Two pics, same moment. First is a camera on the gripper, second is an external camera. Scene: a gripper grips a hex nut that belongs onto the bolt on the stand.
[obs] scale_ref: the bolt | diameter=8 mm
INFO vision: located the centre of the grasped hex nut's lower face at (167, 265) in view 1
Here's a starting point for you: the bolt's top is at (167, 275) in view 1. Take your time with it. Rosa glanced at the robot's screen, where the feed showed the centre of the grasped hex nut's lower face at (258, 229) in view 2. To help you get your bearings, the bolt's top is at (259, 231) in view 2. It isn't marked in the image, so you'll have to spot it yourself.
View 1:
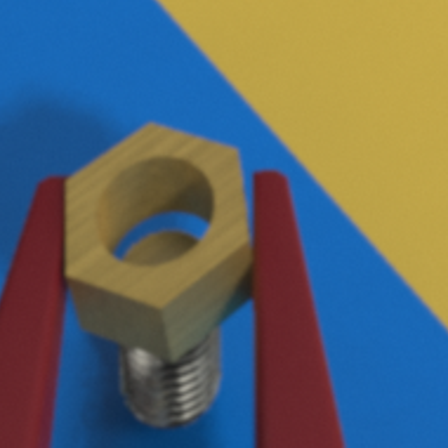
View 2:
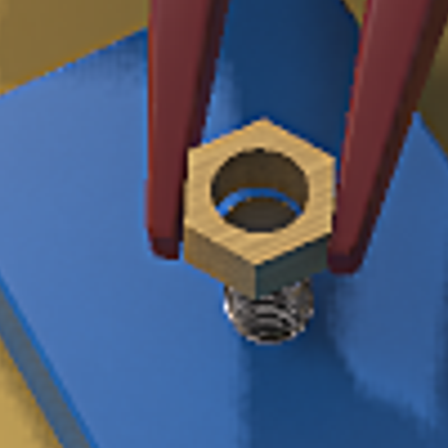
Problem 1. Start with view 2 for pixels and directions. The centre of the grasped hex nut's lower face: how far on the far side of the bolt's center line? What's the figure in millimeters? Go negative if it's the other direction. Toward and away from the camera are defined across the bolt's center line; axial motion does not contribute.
-0.3

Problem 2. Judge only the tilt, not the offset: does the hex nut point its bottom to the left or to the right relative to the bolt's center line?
left

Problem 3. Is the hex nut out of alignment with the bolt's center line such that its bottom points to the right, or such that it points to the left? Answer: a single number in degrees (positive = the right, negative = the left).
-5.4

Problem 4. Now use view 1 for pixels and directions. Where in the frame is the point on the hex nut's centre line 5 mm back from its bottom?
(158, 224)

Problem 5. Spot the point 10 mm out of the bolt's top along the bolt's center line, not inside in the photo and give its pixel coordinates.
(163, 191)

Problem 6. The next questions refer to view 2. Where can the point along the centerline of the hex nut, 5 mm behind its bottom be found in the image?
(259, 201)

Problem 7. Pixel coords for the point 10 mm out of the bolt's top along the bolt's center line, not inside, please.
(250, 172)

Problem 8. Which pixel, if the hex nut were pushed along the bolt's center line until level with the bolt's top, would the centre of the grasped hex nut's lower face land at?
(258, 234)

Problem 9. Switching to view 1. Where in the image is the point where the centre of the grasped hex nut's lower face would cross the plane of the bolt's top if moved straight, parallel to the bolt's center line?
(167, 272)

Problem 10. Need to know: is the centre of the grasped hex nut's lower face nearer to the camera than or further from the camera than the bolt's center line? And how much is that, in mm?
further, 0.3 mm
